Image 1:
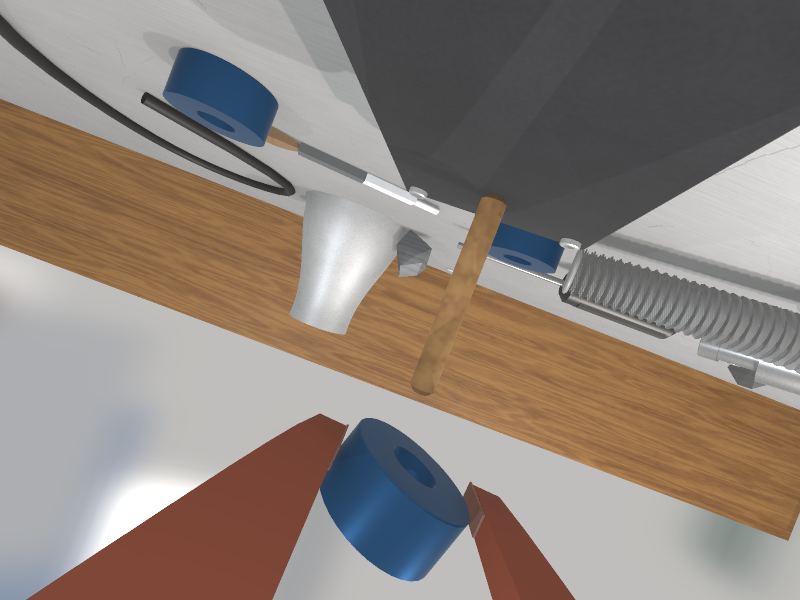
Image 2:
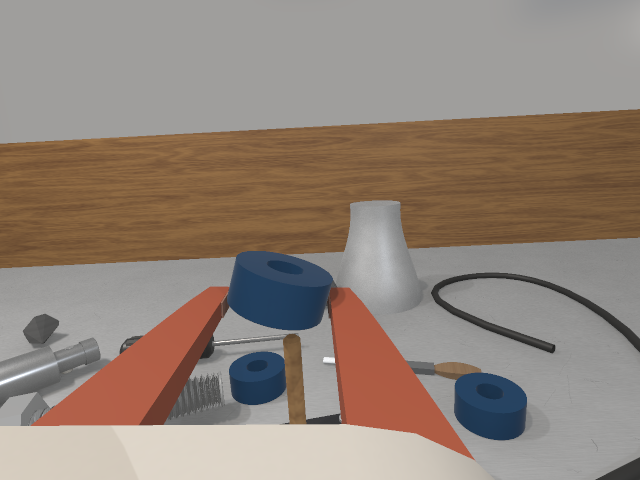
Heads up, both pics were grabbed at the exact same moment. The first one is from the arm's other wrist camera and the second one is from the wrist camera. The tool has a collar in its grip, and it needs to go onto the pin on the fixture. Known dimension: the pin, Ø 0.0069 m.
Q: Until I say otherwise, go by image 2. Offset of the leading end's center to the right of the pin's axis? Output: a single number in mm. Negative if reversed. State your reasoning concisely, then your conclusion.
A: Leading end at (275, 307), pin at (291, 336)
Gap along the axis ≈ 15.6 mm
Pushed straight on, it lands at (278, 347)
Its miss has a component of 13.6 px left
Scale that way ≈ 2.67 px/mm
Offset = 13.6 / 2.67 = 5.1 mm
Answer: -5.1
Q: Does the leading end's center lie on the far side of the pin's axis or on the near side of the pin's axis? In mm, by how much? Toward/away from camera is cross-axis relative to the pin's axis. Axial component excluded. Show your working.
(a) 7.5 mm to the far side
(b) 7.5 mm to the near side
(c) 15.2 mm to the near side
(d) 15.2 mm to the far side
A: Image 2: leading end at (275, 307), pin at (291, 336)
Image 1: leading end at (414, 466), pin at (420, 392)
Let g be the gap along the axis, d the offset away from image 2's camera, and s the offset to the right in image 2
s ≈ -5.1 mm
In image 2 it looks 10.6 mm out along the axis: 0.9 g + 0.44 d + 0.01 s = 10.6
In image 1 it looks 16.8 mm out along the axis: 0.98 g - 0.21 d = 16.8
Solving: g = 15.5 mm, d = -7.5 mm
Answer: b
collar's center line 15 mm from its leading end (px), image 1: (376, 513)
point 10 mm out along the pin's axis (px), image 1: (406, 427)
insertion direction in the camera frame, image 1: [0.36, -0.93, -0.01]
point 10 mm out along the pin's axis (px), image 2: (289, 312)
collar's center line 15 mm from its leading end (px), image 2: (285, 267)
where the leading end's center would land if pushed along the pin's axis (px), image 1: (437, 407)
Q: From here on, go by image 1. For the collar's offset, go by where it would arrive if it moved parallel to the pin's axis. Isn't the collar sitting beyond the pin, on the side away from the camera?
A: No
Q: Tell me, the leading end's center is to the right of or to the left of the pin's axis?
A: right
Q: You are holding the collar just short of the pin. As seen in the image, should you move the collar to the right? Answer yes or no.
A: No
